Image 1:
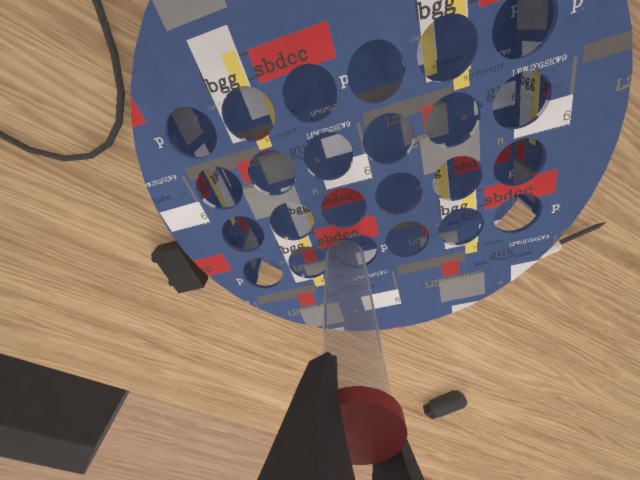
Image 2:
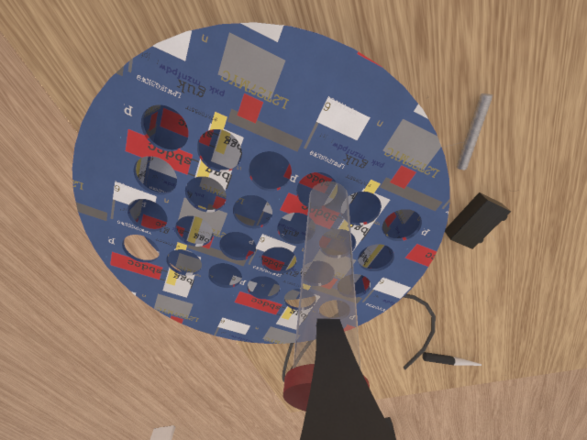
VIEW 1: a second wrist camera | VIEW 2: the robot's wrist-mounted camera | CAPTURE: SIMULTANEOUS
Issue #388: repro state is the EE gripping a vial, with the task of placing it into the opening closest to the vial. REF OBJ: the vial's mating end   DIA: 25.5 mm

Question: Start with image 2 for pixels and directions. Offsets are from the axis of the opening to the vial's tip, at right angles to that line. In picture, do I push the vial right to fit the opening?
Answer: No

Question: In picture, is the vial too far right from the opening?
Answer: Yes

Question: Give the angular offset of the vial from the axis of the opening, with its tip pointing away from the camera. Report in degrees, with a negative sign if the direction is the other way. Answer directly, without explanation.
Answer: -6.1

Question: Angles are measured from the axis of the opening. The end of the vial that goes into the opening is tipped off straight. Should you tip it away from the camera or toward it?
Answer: away

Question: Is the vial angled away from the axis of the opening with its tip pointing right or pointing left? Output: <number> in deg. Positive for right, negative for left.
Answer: 6.0

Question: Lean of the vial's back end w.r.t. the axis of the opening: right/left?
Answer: left

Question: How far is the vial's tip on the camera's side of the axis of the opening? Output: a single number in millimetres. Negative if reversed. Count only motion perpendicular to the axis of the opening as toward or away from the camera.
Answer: -4.3
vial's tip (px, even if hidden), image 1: (344, 256)
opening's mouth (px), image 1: (356, 251)
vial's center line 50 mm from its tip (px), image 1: (348, 301)
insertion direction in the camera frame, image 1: [0.02, -0.54, 0.84]
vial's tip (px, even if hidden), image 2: (328, 196)
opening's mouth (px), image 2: (317, 191)
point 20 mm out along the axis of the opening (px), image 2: (318, 206)
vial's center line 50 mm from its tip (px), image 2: (328, 251)
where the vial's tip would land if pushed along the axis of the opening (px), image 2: (328, 195)
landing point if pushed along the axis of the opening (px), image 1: (344, 254)
